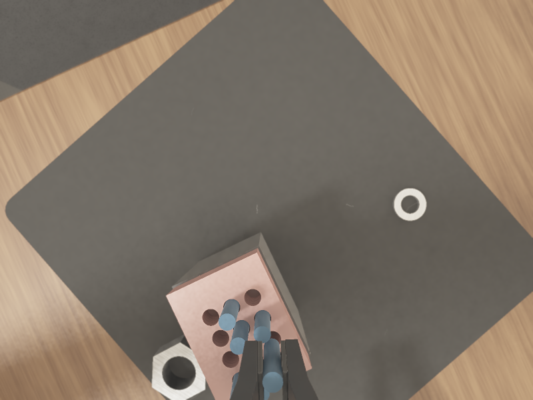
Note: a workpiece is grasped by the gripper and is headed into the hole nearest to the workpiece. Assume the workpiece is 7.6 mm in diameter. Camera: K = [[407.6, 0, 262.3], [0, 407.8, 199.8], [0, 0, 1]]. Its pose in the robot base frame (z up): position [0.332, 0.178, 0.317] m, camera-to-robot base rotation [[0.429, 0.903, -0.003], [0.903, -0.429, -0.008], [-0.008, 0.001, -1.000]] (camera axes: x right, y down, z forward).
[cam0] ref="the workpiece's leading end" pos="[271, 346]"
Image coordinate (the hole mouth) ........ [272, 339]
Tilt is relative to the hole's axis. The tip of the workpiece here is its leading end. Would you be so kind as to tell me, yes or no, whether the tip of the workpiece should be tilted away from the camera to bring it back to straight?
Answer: No

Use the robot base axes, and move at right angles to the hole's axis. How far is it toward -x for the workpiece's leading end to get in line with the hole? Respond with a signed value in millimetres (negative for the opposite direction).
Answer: -0.7

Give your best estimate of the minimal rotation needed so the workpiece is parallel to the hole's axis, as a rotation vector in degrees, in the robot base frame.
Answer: [1, 3, 0]

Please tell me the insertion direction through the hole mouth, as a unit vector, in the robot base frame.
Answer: [0.00, 0.00, -1.00]

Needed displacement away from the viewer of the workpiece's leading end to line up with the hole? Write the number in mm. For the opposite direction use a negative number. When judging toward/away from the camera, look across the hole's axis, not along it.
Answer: 0.5

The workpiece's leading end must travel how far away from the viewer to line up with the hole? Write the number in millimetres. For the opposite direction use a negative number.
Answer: 0.5

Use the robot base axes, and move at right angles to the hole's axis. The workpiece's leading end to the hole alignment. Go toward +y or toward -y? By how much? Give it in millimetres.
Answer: 0.3 mm +y

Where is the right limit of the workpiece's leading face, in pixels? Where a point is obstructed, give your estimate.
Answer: [279, 346]

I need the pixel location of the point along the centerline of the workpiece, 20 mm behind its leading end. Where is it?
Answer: [272, 361]

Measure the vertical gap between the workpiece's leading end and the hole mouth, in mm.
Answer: 11.3

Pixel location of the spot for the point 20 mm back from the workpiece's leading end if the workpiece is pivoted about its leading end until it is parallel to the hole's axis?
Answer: [272, 363]

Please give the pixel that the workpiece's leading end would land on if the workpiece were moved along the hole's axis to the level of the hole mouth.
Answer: [271, 338]
